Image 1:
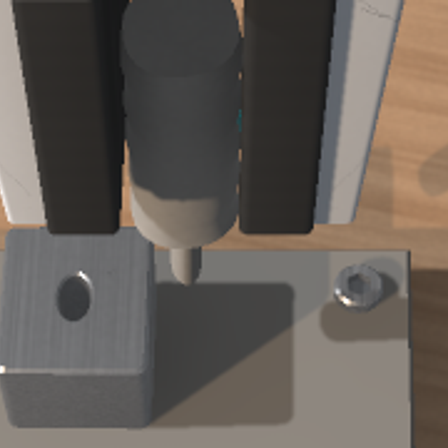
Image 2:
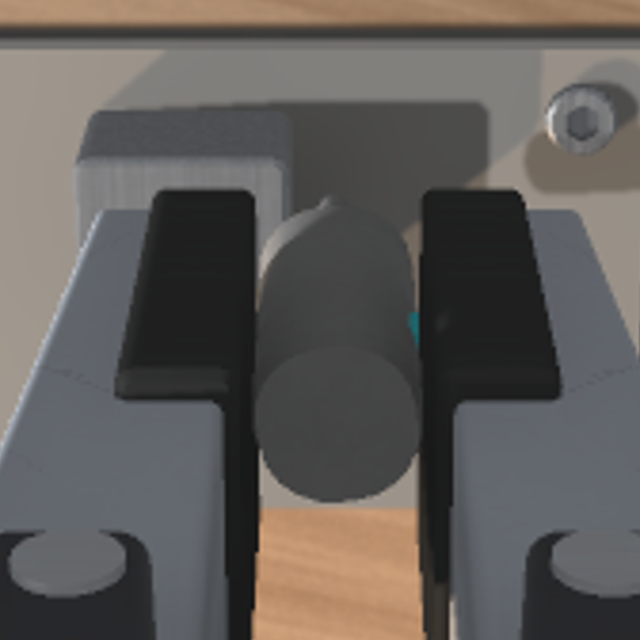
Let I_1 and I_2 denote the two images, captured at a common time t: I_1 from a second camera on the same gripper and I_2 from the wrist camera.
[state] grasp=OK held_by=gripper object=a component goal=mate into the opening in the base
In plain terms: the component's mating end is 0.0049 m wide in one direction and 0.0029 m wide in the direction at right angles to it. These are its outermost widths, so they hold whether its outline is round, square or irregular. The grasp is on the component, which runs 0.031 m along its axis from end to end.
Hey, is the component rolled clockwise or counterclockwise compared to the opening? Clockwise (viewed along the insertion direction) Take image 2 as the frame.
counterclockwise

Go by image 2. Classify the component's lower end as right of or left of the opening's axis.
right

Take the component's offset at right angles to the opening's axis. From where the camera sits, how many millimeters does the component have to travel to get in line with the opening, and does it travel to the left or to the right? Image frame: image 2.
10.2 mm, to the left

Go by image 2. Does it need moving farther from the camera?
Yes.
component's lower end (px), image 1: (186, 264)
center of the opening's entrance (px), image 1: (74, 296)
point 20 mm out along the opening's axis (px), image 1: (55, 160)
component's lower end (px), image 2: (337, 227)
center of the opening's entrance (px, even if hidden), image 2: (182, 275)
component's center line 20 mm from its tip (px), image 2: (337, 346)
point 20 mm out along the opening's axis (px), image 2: (162, 399)
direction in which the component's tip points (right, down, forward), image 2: [0.00, -0.37, 0.93]
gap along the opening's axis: 0.1 mm
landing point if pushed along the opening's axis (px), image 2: (337, 226)
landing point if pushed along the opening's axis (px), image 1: (186, 265)
